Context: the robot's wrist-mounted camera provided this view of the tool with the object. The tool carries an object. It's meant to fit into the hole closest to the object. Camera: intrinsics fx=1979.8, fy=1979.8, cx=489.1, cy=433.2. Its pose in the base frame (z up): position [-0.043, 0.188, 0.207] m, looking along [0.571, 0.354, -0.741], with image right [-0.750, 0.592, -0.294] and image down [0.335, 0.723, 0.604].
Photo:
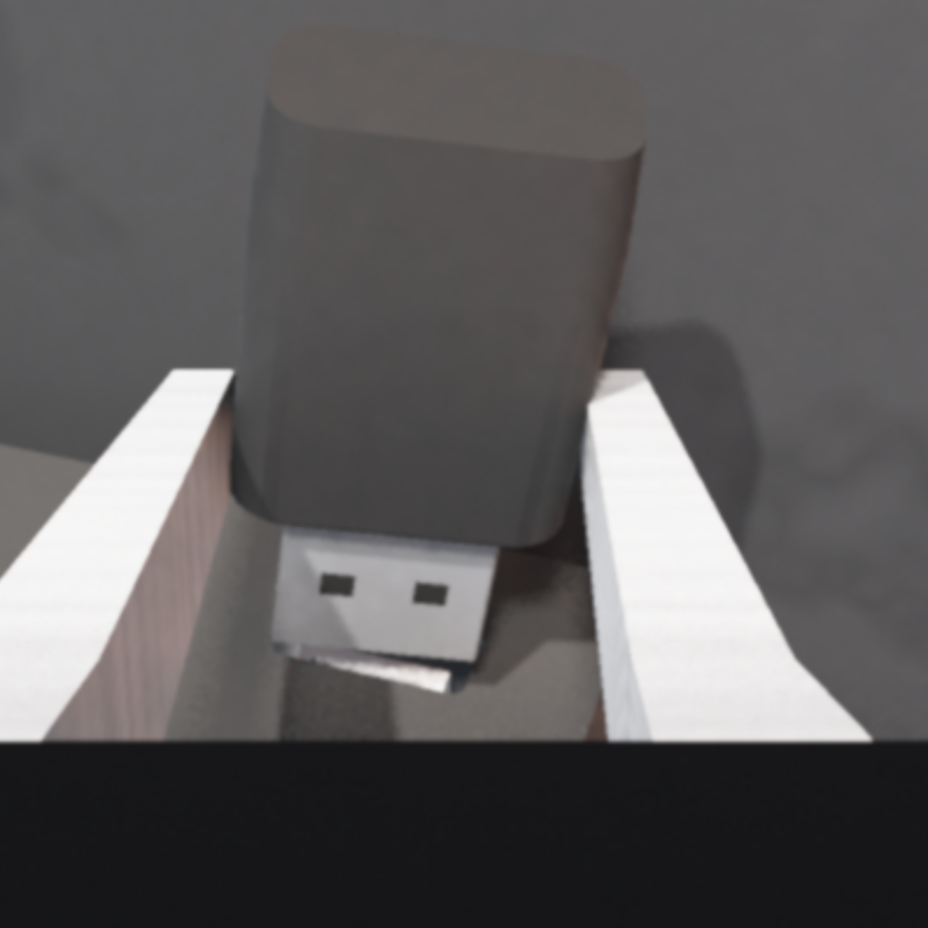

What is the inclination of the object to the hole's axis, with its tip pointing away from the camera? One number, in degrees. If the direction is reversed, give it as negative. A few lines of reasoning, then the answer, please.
If it were straight, the object would be seen about 45° from end-on
It's seen about 41° from end-on
Its back end leans 45 - 41 = 4° closer to the camera, so its tip points farther from the camera
Final answer: 4
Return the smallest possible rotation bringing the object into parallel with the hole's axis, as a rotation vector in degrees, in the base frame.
[1, -1, 9]
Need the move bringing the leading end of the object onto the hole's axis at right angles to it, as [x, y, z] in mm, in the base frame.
[1.1, -0.9, -3.7]
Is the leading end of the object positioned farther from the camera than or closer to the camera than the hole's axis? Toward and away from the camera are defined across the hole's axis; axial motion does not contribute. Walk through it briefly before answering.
Tip at (375, 624), hole at (377, 644)
Gap along the axis ≈ 5.7 mm
Pushed straight in, it lands at (378, 691)
Its miss has a component of 46.4 px closer to the camera
Scale that way ≈ 11.7 px/mm
Offset = 46.4 / 11.7 = 4.0 mm
Final answer: Closer
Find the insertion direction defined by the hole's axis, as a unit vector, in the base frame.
[0.62, 0.78, 0.00]
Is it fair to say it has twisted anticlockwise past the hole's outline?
Yes
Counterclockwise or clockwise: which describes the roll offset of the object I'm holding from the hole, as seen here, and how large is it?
Counterclockwise, 17°.
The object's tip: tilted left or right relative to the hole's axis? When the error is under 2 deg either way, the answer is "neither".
Left
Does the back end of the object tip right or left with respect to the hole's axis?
Right
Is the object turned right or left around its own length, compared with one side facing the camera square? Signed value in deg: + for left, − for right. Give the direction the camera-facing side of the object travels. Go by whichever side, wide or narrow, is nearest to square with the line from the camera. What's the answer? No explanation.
-4
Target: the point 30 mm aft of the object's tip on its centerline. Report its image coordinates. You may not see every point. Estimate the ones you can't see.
(437, 225)
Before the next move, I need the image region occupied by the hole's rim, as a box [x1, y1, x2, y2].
[268, 596, 486, 695]
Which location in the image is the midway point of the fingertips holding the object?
(409, 412)
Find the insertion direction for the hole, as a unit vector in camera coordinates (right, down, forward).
[0.00, 0.78, 0.63]
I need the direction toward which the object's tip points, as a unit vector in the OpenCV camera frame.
[-0.14, 0.72, 0.68]
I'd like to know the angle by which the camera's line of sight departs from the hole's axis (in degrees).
45 deg
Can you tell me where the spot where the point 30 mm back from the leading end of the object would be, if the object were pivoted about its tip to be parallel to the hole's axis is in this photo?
(353, 192)
